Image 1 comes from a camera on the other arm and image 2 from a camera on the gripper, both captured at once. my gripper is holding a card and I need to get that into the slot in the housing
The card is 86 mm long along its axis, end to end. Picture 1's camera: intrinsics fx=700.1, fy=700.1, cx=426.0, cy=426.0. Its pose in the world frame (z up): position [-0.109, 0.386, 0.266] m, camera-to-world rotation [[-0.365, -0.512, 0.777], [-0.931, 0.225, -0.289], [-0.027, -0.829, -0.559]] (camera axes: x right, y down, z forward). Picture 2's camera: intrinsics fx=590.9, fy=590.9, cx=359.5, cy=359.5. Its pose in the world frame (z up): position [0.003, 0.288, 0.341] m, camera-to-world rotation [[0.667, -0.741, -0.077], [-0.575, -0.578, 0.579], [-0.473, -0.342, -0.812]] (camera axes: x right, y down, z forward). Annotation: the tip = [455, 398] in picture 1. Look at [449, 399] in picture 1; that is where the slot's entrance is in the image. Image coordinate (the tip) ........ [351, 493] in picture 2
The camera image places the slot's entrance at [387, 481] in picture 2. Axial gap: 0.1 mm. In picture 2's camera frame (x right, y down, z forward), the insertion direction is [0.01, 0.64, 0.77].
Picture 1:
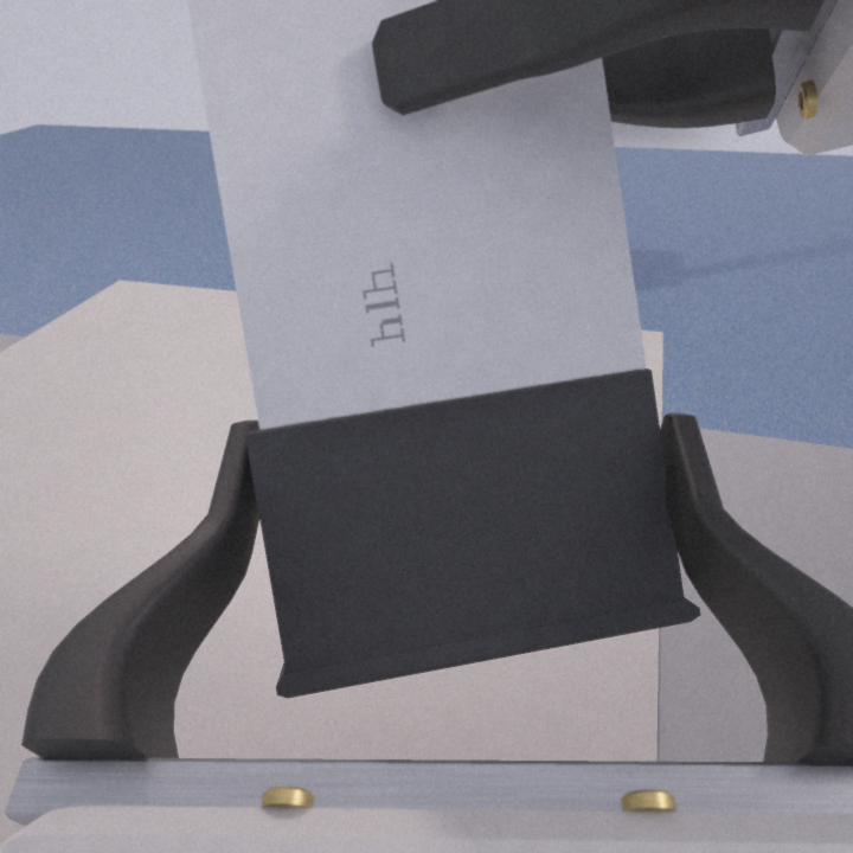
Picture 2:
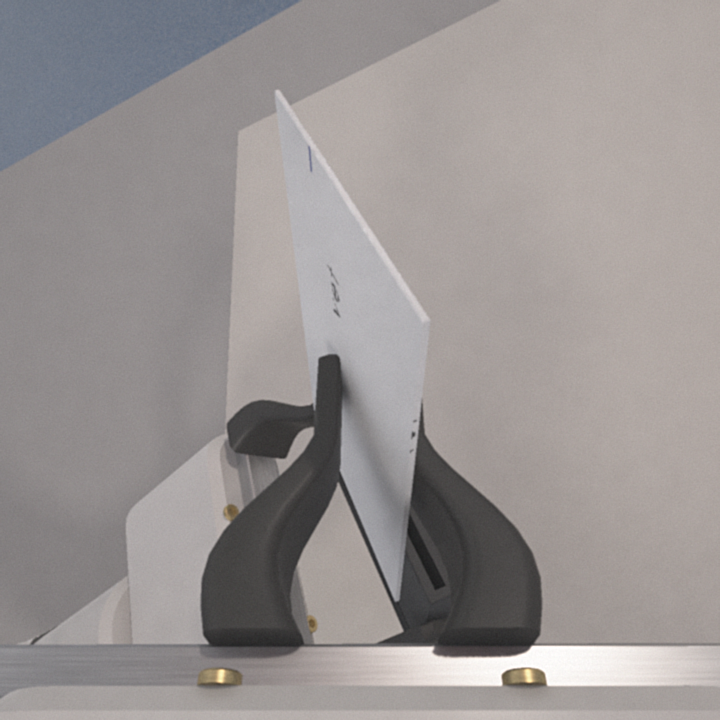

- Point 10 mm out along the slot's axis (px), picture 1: [439, 334]
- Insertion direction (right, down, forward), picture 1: [0.16, 0.99, 0.05]
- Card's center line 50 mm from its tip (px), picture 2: [344, 359]
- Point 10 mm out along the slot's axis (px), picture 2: [388, 460]
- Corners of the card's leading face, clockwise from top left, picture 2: [315, 413], [318, 412], [396, 594], [392, 595]
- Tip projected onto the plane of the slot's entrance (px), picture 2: [351, 494]
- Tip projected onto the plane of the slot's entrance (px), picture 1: [456, 399]
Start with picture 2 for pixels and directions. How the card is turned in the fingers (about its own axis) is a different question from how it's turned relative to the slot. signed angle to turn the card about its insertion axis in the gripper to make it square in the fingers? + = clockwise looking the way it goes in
+22°
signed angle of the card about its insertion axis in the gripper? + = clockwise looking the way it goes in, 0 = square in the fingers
-22°
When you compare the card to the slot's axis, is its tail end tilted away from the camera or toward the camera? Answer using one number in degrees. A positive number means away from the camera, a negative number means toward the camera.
0
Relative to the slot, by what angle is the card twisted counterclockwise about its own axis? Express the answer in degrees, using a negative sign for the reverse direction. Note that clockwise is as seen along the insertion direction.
-1
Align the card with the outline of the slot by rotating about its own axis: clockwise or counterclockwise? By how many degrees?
Counterclockwise, 1°
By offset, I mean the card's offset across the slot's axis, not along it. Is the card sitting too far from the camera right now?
No
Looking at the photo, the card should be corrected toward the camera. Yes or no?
No
